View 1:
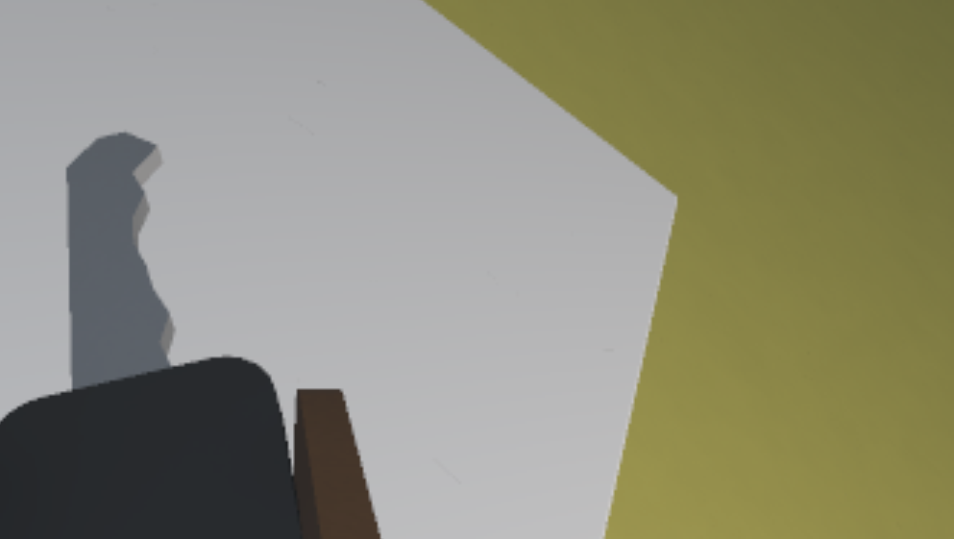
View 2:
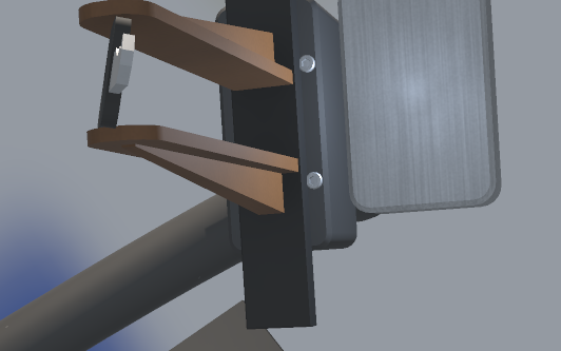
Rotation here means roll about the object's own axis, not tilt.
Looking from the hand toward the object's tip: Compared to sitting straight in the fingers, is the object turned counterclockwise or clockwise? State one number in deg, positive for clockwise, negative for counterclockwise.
-11.7
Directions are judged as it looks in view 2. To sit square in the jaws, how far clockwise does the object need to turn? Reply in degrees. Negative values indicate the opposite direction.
-11.7
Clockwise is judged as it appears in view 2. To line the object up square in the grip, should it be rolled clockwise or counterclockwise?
counterclockwise
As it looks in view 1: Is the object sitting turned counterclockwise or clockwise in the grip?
counterclockwise
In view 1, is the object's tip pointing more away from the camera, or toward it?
away
